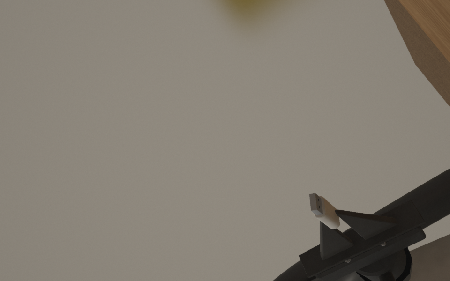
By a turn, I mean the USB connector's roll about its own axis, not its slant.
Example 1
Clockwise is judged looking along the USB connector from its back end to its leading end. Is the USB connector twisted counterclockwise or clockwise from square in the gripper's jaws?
counterclockwise

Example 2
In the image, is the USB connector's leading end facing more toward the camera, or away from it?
toward

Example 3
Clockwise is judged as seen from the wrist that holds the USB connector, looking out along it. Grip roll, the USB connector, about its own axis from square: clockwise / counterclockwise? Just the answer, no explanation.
counterclockwise

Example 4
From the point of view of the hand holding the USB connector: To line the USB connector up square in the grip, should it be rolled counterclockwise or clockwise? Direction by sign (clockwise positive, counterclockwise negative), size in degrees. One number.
18

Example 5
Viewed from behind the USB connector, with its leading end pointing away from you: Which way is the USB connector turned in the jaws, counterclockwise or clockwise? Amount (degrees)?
18° counterclockwise
